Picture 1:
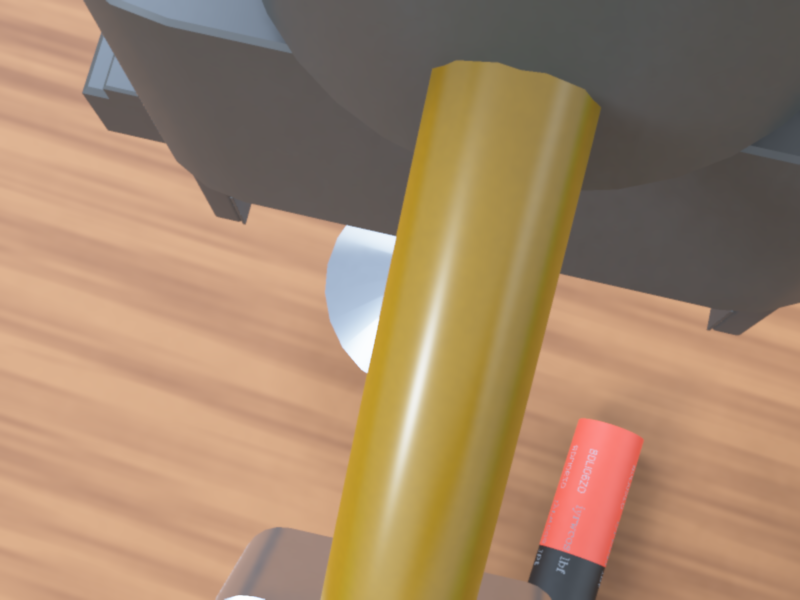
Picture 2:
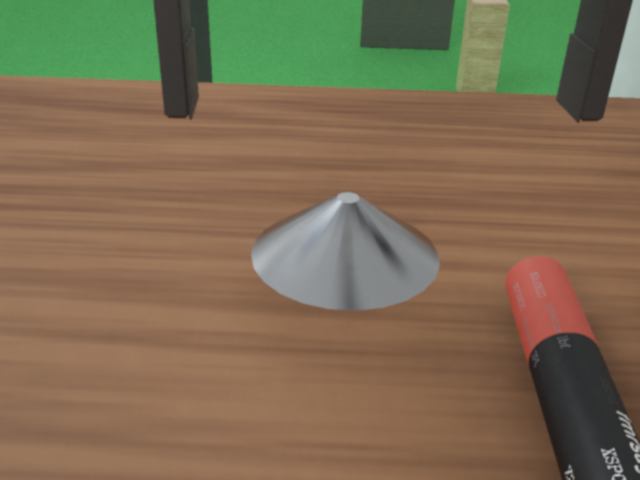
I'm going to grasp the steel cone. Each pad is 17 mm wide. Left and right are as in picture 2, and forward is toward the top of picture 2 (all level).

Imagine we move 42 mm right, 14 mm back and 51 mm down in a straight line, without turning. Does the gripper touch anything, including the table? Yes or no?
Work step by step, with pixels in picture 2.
Path of the gripper's tip: (383, 109) to (516, 295)
Height above the table: 45 mm to -6 mm
After 46 mm, a finger hits the steel cone at (299, 225).
Answer: Yes
